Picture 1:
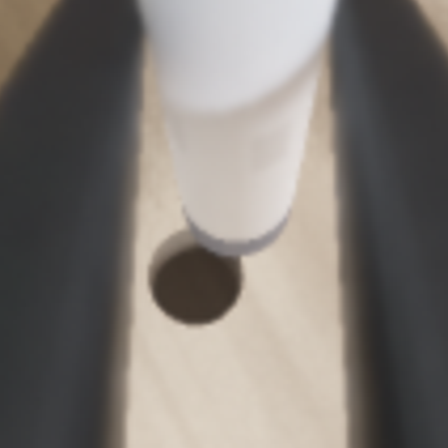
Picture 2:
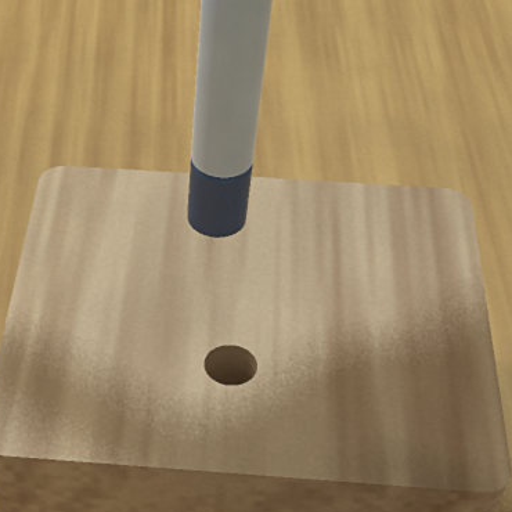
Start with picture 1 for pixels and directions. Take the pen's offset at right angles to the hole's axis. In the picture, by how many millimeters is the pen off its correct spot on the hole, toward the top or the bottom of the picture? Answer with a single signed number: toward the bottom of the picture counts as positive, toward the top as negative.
-2.8 mm

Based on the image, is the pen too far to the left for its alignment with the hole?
No
